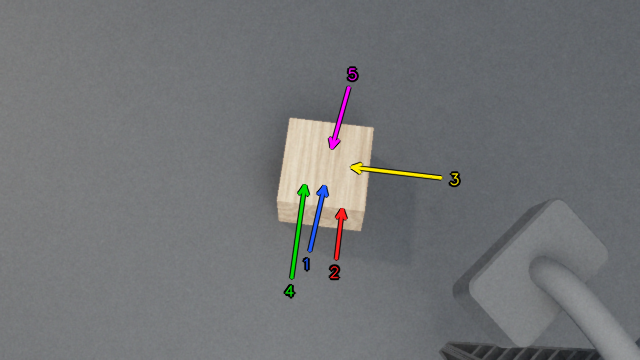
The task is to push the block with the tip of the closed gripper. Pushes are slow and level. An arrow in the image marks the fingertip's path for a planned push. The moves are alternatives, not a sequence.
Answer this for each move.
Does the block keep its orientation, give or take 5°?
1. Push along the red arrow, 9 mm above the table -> No.
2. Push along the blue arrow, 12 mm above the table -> Yes.
